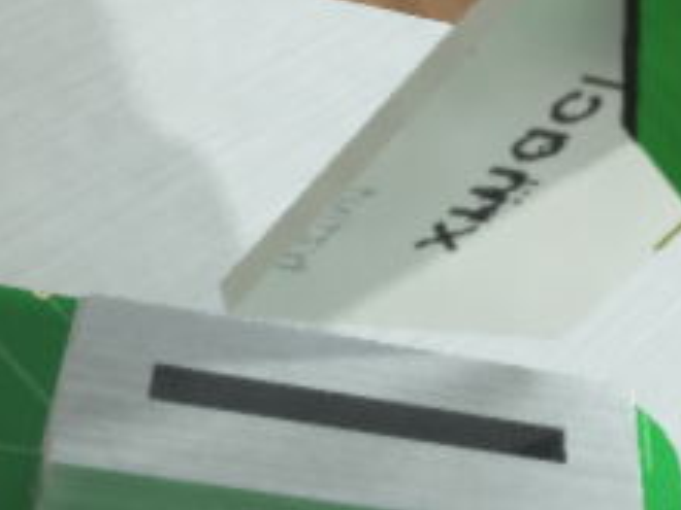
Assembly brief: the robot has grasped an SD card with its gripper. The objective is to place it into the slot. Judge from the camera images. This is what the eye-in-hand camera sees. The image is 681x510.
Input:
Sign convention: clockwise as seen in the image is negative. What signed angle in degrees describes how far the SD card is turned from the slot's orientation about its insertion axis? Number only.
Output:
22.7

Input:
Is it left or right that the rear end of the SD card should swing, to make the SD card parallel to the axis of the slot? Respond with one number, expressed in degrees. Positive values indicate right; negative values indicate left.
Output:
-19.6

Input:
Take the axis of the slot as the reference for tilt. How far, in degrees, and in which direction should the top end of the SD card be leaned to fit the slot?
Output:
19.6° to the left

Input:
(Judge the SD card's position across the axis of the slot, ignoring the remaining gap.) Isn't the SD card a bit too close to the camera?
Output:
No

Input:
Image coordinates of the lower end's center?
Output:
[400, 316]

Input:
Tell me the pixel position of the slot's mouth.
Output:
[365, 414]

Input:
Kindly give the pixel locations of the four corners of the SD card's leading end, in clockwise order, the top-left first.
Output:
[216, 285], [546, 313], [557, 341], [225, 318]

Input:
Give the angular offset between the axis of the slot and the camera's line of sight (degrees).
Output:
41.1

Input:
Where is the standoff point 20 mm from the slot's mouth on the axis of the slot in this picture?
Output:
[452, 171]

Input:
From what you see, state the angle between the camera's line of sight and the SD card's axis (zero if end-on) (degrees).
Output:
49.7

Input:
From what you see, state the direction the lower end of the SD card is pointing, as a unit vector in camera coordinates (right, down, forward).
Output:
[-0.64, 0.60, 0.49]

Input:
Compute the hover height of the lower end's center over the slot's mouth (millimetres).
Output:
5.2

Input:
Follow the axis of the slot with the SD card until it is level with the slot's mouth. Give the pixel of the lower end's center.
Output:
[379, 373]
